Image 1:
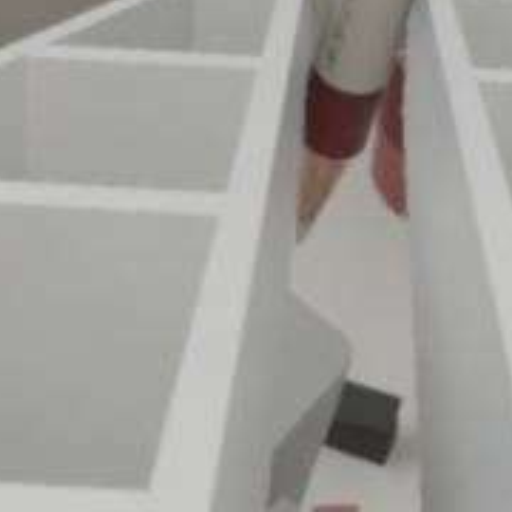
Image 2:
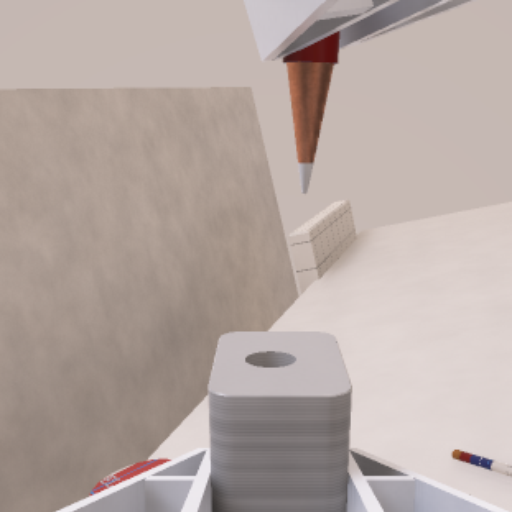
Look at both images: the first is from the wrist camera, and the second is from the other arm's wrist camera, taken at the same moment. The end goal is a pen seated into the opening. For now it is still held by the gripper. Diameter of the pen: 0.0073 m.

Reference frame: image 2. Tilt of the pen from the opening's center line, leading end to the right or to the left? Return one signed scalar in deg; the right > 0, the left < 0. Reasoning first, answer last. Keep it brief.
Leading end at (304, 193)
10 mm back along its center line: (307, 118)
If it were straight, that would be at (305, 118)
The difference has a component of 2.0 px to the right
At about 7.35 px/mm, that's 2.0 / 7.35 = 0.3 mm
Its back end leans asin(0.3 / 10) = 2° that way, so its leading end points to the left
So: -2
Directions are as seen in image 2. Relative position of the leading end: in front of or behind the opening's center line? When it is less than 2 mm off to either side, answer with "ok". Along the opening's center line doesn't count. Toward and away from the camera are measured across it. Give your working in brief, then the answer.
Image 2: leading end at (304, 193), opening at (270, 359)
Image 1: leading end at (298, 242), opening at (212, 372)
Let g be the gap along the axis, d the offset away from image 2's camera, and s the offset to the right in image 2
s ≈ 4.7 mm
In image 2 it looks 23.5 mm out along the axis: 0.95 g + 0.31 d - 0.01 s = 23.5
In image 1 it looks 14.0 mm out along the axis: 0.59 g + 0.7 d - 0.4 s = 14.0
Solving: g = 24.0 mm, d = 2.5 mm
So: behind
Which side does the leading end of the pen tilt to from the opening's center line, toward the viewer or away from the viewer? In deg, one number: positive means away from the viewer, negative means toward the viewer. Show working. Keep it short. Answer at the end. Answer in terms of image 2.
If it were straight, the pen would be seen about 85° from end-on
It's seen about 83° from end-on
Its back end leans 85 - 83 = 2° toward the viewer, so its leading end points away from the viewer
So: 2
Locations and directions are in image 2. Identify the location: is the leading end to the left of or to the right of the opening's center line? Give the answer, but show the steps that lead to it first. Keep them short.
Leading end at (304, 193), opening at (270, 359)
Gap along the axis ≈ 24.0 mm
Pushed straight in, it lands at (301, 354)
Its miss has a component of 30.9 px to the right
Scale that way ≈ 6.59 px/mm
Offset = 30.9 / 6.59 = 4.7 mm
So: right
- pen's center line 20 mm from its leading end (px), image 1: (339, 107)
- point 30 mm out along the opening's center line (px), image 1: (261, 186)
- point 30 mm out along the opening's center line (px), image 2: (271, 149)
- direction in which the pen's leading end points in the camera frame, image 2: [-0.03, 0.92, 0.38]
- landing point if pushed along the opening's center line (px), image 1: (256, 386)
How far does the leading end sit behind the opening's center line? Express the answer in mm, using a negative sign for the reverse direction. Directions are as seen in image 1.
-0.2
